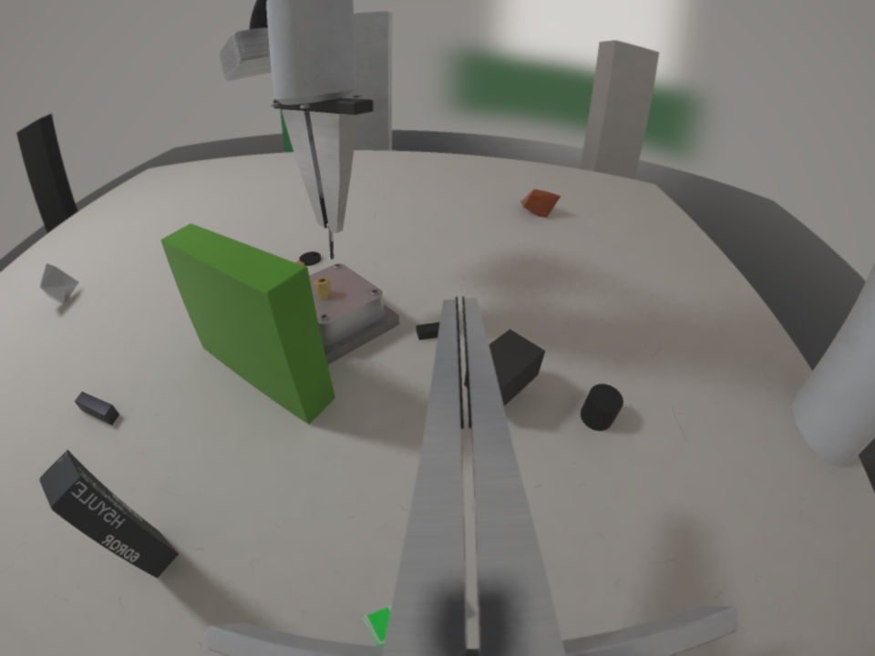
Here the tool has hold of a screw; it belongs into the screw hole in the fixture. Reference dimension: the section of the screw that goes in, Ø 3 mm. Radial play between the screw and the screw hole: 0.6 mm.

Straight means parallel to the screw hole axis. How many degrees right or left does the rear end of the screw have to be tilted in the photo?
5° left.
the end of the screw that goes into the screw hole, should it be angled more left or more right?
right
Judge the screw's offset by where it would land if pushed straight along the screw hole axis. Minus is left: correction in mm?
-8 mm
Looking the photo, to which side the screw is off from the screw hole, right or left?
Right
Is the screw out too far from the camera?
Yes
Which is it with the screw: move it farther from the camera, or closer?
Move it closer to the camera, 4 mm.
